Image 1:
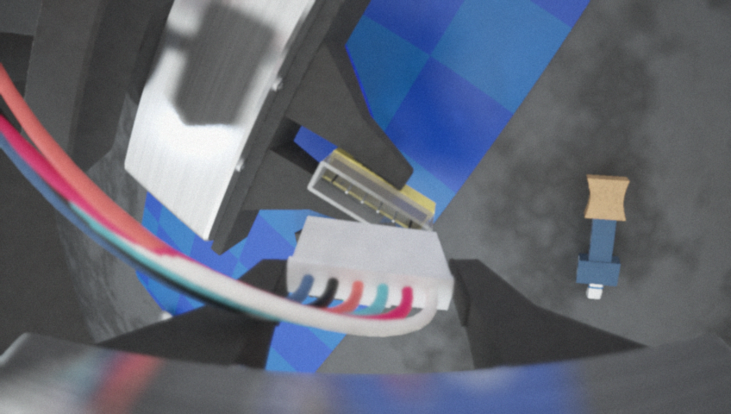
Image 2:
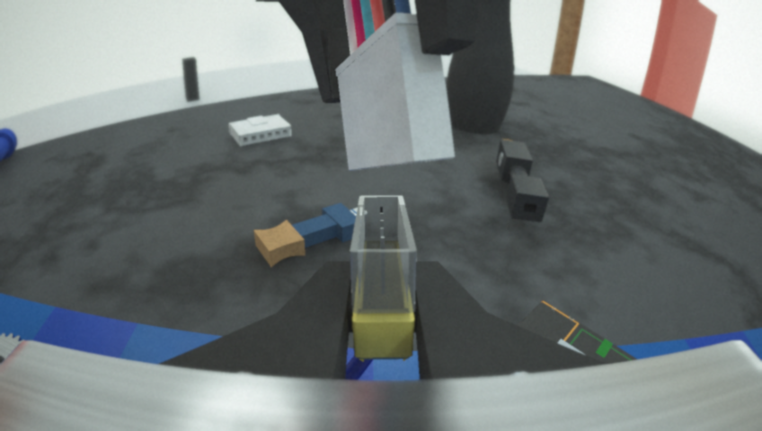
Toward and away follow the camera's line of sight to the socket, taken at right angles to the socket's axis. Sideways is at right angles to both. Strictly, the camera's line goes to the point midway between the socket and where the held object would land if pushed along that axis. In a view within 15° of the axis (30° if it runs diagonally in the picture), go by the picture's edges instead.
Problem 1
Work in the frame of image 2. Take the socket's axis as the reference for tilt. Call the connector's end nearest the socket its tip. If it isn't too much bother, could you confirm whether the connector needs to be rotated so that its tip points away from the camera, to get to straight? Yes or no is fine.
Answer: Yes
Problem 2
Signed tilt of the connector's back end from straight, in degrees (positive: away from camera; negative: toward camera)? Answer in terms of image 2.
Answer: +9°
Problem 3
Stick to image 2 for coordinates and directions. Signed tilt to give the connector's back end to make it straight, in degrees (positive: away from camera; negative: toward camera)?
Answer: -9°
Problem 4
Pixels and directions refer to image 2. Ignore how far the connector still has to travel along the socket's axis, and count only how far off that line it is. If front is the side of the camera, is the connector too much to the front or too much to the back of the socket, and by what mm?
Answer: Too much to the back, 5 mm.
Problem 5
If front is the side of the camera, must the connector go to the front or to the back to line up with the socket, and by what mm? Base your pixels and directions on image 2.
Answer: To the front, 5 mm.
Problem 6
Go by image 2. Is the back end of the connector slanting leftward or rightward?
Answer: It slants leftward.
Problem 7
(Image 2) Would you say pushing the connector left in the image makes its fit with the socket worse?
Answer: No
